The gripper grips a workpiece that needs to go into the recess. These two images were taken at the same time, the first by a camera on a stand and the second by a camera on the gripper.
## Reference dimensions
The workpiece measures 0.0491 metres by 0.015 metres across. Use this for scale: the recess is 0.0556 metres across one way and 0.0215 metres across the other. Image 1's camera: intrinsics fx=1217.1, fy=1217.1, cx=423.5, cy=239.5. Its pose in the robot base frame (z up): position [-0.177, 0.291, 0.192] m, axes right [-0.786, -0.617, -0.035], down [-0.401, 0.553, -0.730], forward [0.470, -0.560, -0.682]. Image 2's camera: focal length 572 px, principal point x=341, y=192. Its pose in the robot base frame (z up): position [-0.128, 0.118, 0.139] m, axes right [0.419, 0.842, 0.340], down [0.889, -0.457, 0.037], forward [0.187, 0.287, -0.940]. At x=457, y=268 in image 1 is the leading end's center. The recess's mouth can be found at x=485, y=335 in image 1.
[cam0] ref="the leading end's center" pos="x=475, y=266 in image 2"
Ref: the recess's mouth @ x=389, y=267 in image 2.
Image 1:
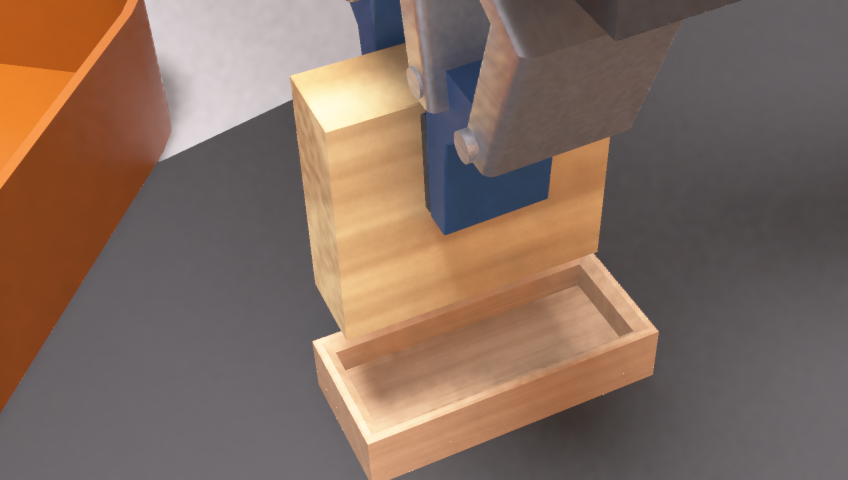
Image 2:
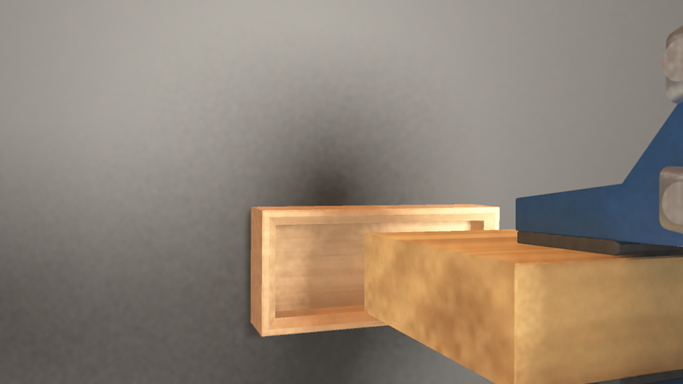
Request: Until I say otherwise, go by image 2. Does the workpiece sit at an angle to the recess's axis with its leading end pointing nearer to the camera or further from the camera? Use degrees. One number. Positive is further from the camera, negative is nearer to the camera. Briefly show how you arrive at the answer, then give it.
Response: If it were straight, the workpiece would be seen about 34° from end-on
It's seen about 34° from end-on
Its tail end leans 34 - 34 = 0°
=> 0
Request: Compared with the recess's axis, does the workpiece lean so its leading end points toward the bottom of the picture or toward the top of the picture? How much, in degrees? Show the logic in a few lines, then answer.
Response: Leading end at x=475, y=266
30 mm back along its center line: x=582, y=292
If it were straight, that would be at x=583, y=297
The difference has a component of 5.1 px toward the top of the picture
At about 6.43 px/mm, that's 5.1 / 6.43 = 0.8 mm
Its tail end leans asin(0.8 / 30) = 2° that way, so its leading end points toward the bottom of the picture
=> 2° down
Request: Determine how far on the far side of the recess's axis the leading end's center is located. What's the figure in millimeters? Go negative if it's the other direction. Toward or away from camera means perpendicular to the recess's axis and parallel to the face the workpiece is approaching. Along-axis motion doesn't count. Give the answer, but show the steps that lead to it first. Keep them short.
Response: Image 2: leading end at x=475, y=266, recess at x=389, y=267
Image 1: leading end at x=457, y=268, recess at x=485, y=335
Let g be the gap along the axis, d the offset away from image 2's camera, and s the offset downward in image 2
s ≈ -6.1 mm
In image 2 it looks 16.2 mm out along the axis: 0.45 g + 0.89 d + 0.04 s = 16.2
In image 1 it looks 12.0 mm out along the axis: 0.67 g - 0.1 d + 0.73 s = 12.0
Solving: g = 25.4 mm, d = 5.6 mm
=> 5.6
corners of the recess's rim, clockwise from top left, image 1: x=334, y=345, x=579, y=257, x=634, y=324, x=377, y=423
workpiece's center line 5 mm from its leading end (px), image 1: x=457, y=248
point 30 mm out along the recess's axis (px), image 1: x=484, y=223
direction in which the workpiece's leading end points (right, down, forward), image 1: [0.02, 0.71, 0.70]
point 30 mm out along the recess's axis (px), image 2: x=455, y=292
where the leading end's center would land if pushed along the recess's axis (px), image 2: x=417, y=250
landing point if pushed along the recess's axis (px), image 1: x=459, y=361
